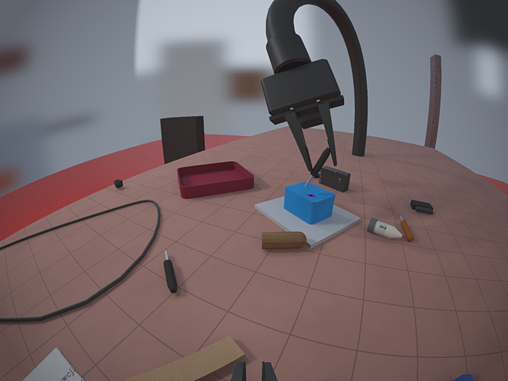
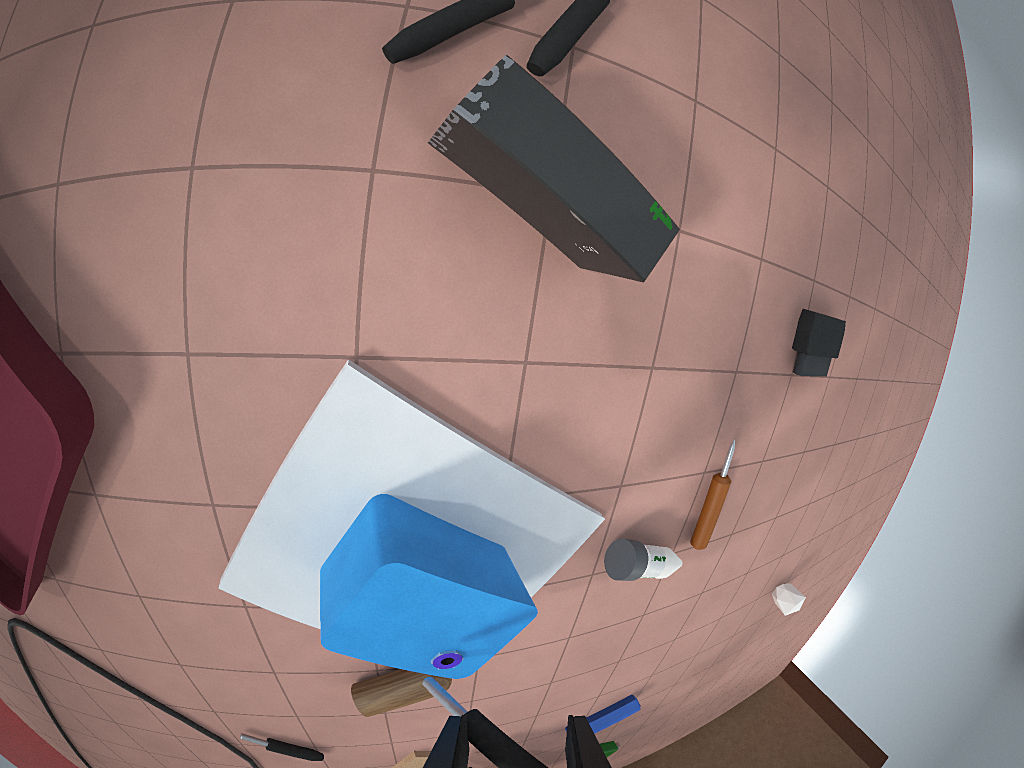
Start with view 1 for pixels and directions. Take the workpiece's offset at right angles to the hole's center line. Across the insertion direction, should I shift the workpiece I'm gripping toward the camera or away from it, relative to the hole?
I should shift it toward the camera.
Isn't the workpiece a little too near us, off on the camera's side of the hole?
No
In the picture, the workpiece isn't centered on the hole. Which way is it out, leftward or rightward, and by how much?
Leftward, 7.9 mm
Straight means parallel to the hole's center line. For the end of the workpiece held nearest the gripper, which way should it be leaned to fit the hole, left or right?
left
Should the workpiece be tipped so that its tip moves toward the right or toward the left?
Its tip should move toward the right.
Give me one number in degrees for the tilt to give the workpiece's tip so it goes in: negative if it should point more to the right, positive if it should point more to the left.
-25°
